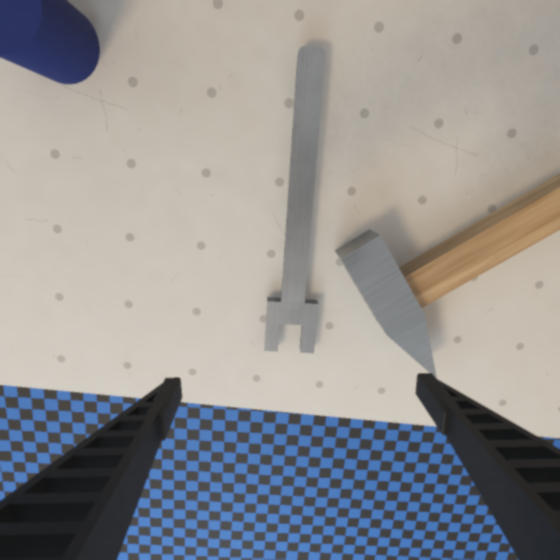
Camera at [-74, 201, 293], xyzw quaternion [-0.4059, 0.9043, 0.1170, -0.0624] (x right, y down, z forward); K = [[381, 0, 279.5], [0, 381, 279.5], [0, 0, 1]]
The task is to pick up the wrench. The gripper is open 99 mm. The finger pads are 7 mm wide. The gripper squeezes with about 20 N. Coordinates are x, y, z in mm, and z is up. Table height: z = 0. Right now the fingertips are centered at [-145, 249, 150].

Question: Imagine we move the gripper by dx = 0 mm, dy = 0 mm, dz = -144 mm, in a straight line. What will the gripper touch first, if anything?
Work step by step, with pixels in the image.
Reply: Path of the gripper's tip: [299, 385] to [287, 288]
Height above the table: 150 mm to 6 mm
After 118 mm, a finger hits the hammer at [365, 291].
Answer: The hammer

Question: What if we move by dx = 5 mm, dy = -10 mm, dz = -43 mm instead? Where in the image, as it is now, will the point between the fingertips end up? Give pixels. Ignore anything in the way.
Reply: [301, 324]

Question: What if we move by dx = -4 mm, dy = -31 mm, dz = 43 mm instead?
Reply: [394, 409]

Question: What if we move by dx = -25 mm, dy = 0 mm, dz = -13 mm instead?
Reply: [332, 406]

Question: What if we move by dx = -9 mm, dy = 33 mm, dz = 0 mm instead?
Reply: [255, 444]

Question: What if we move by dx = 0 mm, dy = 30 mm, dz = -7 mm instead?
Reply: [247, 417]

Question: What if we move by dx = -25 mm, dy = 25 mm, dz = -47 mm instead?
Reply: [289, 396]

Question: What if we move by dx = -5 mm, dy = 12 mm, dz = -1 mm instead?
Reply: [285, 409]

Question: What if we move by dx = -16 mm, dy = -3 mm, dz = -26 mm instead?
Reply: [322, 375]
